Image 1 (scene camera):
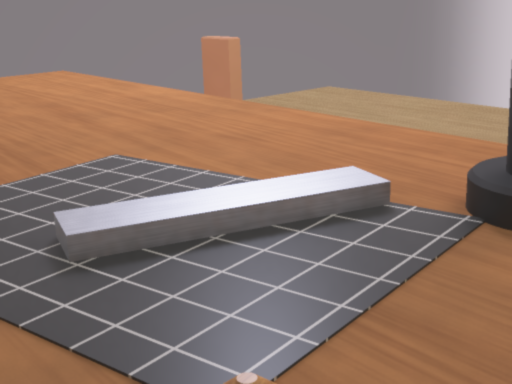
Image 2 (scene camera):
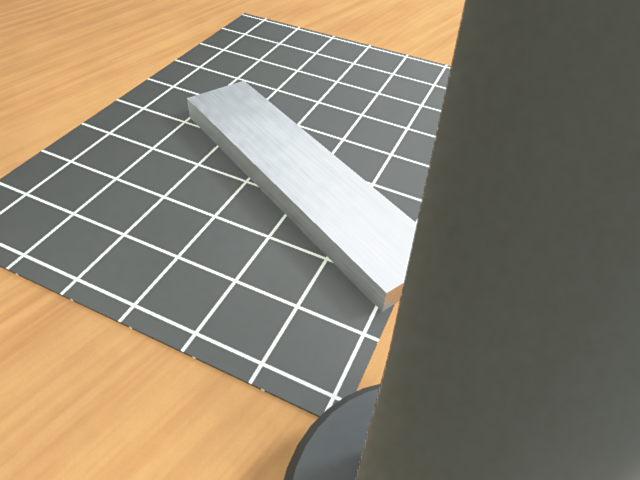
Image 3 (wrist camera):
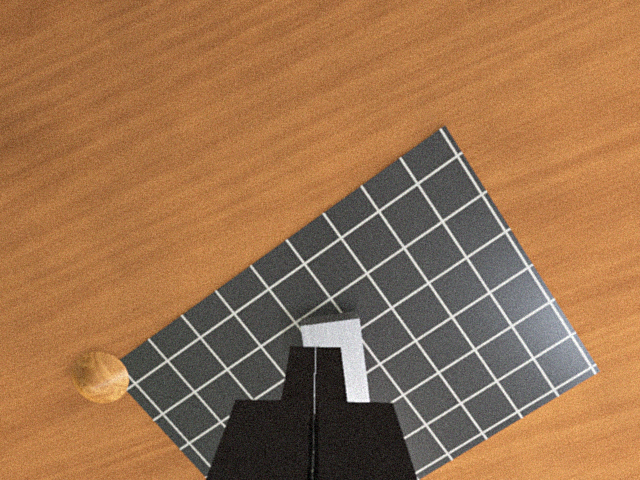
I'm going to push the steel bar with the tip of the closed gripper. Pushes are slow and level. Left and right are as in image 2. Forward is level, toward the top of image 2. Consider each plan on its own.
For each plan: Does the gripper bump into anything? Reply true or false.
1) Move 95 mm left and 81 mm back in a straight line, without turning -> false
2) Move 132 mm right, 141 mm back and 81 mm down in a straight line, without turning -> false
